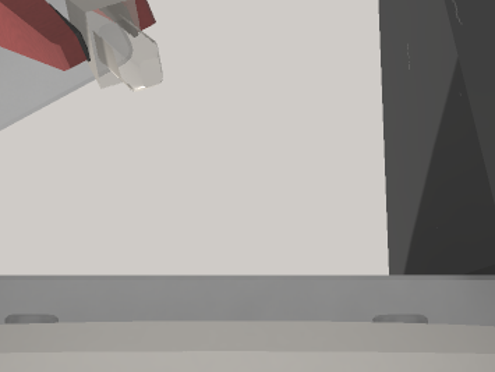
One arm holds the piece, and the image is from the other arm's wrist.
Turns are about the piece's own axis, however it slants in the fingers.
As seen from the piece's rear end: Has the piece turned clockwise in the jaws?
No
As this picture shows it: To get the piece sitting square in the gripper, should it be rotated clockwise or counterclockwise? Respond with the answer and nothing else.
Counterclockwise
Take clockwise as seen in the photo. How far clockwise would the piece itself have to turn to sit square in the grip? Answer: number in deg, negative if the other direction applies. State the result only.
-12
